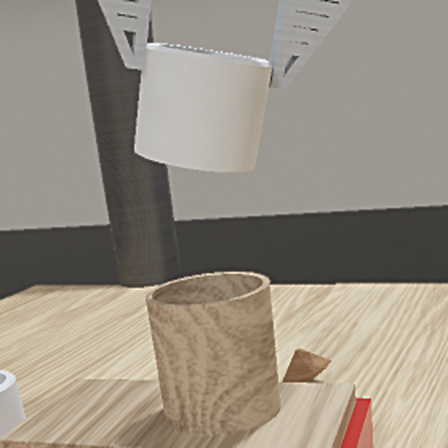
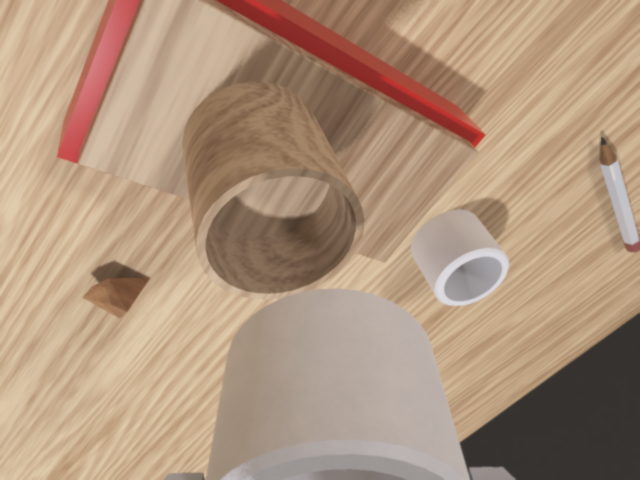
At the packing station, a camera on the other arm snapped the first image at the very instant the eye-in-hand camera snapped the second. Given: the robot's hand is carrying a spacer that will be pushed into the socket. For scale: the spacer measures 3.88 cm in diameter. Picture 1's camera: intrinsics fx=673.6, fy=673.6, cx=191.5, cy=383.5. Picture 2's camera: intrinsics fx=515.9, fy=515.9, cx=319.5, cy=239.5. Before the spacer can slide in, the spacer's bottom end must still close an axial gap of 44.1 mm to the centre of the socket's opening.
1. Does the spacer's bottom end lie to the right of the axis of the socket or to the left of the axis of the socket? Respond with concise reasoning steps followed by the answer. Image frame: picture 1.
Leading end at [194, 157], socket at [207, 288]
Gap along the axis ≈ 44.1 mm
Pushed straight in, it lands at [211, 291]
Its miss has a component of 4.1 px to the right
Scale that way ≈ 2.88 px/mm
Offset = 4.1 / 2.88 = 1.4 mm
Final answer: Right

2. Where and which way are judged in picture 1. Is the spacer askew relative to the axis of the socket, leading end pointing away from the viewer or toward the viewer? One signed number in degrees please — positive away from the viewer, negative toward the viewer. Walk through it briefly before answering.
If it were straight, the spacer would be seen about 87° from end-on
It's seen about 80° from end-on
Its back end leans 87 - 80 = 7° toward the viewer, so its leading end points away from the viewer
Final answer: 7

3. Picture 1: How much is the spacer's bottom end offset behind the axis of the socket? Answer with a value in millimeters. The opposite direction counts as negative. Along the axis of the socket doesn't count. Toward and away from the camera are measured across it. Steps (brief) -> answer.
Picture 1: leading end at [194, 157], socket at [207, 288]
Picture 2: leading end at [330, 369], socket at [283, 240]
Let g be the gap along the axis, d the offset away from picture 1's camera, and s the offset to the right in picture 1
s ≈ 1.4 mm
In picture 1 it looks 41.4 mm out along the axis: 0.97 g + 0.24 d = 41.4
In picture 2 it looks 25.9 mm out along the axis: 0.68 g + 0.67 d - 0.28 s = 25.9
Solving: g = 44.0 mm, d = -5.4 mm
Final answer: -5.4
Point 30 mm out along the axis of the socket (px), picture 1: [196, 201]
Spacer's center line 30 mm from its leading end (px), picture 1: [208, 54]
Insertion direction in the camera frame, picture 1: [0.13, 0.92, 0.37]
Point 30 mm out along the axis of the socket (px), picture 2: [312, 330]
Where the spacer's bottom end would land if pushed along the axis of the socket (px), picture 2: [281, 223]
